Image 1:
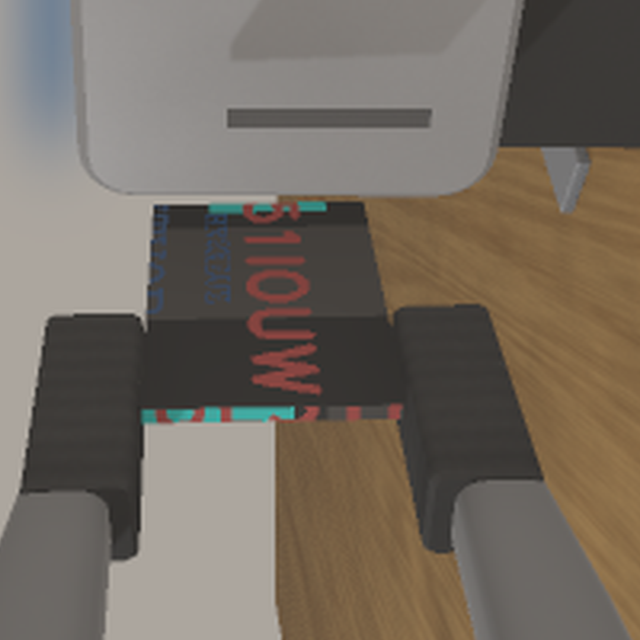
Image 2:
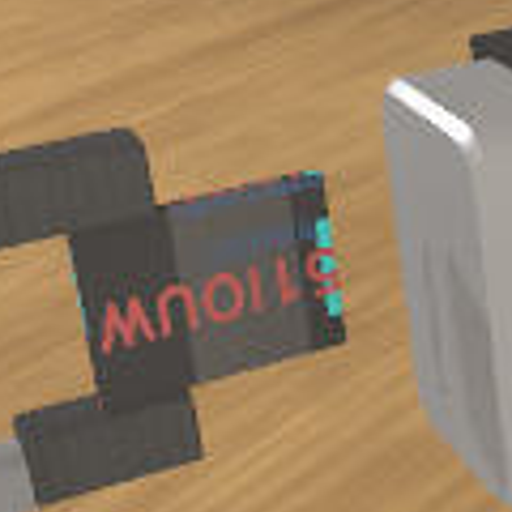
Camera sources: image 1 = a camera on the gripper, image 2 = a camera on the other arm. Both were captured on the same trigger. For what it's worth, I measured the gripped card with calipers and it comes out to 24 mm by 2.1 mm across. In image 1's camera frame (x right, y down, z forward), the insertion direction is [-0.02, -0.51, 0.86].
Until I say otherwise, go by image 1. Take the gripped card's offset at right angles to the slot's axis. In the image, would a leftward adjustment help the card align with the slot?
No

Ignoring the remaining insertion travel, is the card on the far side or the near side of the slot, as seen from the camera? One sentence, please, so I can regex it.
It is on the far side.

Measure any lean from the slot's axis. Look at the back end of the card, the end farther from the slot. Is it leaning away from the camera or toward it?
Toward it

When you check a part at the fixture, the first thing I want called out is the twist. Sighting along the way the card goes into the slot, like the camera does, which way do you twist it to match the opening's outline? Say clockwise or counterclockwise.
clockwise
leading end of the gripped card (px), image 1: (258, 209)
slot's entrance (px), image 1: (329, 118)
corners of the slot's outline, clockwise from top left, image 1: (227, 108), (432, 109), (429, 128), (227, 127)
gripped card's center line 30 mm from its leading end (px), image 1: (272, 398)
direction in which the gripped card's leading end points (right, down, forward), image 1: [-0.01, -0.48, 0.88]
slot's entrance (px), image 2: (432, 312)
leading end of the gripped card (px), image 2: (332, 256)
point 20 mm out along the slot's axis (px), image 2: (285, 352)
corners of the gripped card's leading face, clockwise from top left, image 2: (317, 167), (322, 171), (347, 342), (342, 337)
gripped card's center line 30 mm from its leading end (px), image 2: (100, 316)
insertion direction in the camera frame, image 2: [0.87, -0.22, 0.43]
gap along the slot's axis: 10.7 mm
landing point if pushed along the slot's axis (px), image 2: (409, 236)
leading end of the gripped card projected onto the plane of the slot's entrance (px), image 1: (253, 156)
